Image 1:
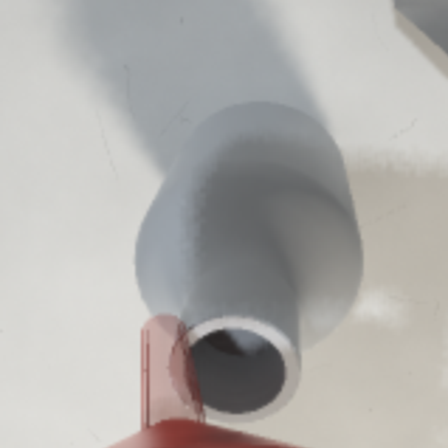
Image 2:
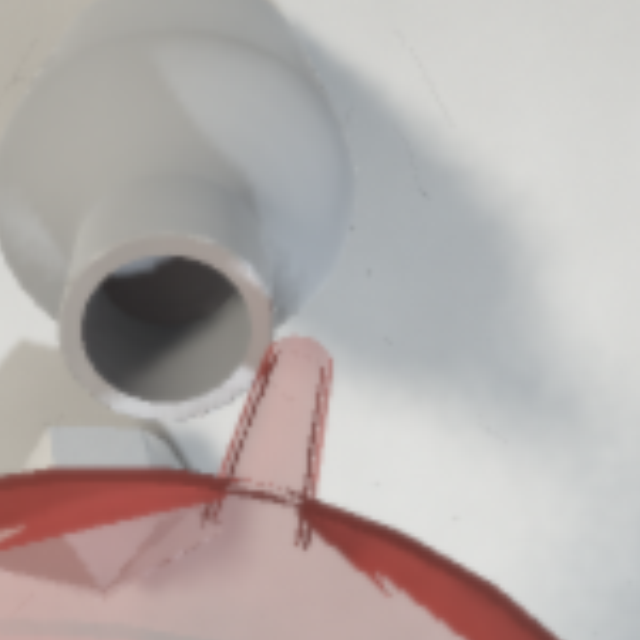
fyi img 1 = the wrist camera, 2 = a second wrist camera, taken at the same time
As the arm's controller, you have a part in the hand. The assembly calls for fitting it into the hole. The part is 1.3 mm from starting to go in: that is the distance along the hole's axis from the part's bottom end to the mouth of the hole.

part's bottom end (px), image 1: (163, 333)
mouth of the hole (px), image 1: (234, 372)
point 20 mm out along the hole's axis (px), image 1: (224, 445)
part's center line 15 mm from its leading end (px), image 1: (169, 386)
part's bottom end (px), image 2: (297, 366)
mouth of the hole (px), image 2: (166, 331)
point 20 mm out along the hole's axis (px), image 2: (162, 428)
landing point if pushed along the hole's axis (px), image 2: (296, 360)
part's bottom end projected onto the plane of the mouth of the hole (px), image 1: (165, 329)

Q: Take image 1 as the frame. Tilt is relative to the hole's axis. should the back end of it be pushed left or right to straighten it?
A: left

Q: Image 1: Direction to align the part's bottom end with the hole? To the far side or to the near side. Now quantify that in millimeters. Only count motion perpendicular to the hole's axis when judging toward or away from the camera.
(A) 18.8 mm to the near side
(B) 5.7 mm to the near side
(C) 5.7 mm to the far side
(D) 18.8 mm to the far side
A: C

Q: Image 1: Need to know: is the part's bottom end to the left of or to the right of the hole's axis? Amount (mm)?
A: 12.3 mm left

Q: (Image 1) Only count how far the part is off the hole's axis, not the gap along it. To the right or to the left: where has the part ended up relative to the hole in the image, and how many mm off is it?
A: To the left, 12.3 mm
